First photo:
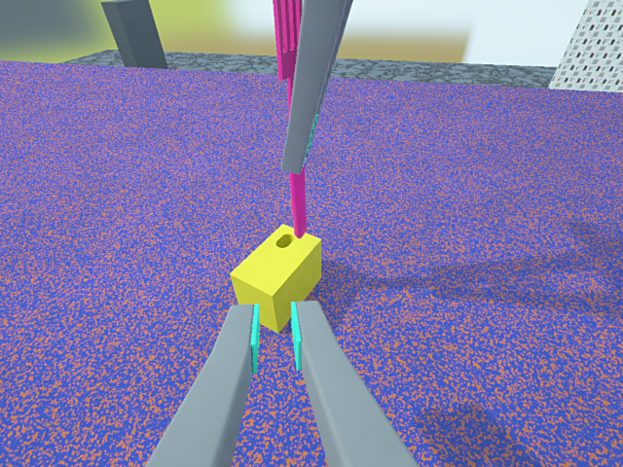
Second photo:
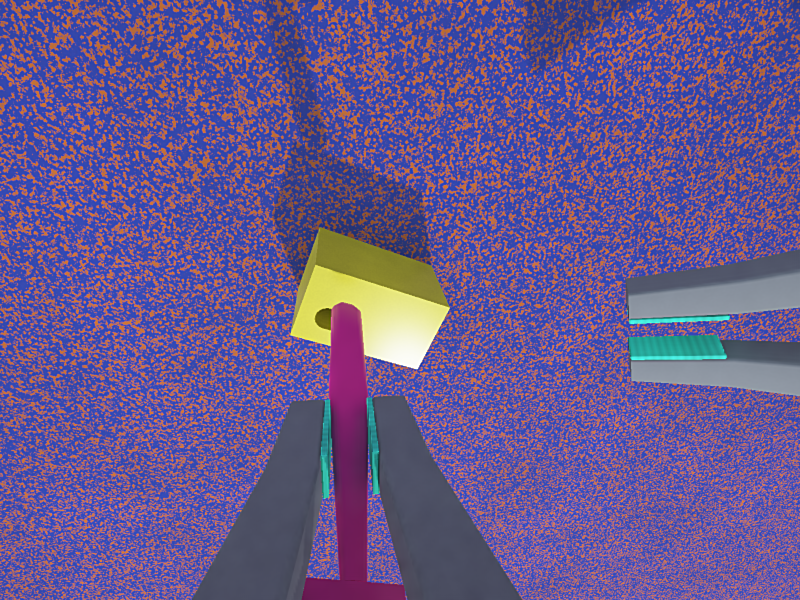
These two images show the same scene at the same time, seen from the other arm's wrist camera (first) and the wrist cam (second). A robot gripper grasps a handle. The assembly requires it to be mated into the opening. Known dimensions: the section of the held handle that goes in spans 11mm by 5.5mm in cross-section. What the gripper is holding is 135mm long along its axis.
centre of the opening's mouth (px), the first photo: [285, 240]
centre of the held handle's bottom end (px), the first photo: [300, 235]
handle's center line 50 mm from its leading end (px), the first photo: [297, 168]
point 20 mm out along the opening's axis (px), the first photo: [282, 218]
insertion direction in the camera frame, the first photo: [0.02, 0.75, 0.66]
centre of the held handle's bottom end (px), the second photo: [346, 306]
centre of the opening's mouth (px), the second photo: [333, 320]
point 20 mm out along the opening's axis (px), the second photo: [333, 349]
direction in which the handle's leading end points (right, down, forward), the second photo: [-0.12, -0.49, 0.86]
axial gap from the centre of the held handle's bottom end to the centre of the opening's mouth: 11 mm
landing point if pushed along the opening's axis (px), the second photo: [345, 292]
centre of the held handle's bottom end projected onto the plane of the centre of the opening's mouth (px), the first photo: [301, 248]

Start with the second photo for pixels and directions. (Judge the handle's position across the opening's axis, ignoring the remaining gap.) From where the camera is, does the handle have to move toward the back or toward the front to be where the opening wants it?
back

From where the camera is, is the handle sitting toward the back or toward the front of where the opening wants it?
front

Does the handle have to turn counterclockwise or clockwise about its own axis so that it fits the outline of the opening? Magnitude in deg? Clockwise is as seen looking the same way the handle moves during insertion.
clockwise, 2.7°

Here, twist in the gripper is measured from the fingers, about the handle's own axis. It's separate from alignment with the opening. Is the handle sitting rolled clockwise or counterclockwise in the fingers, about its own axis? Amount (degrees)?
clockwise, 18.2°
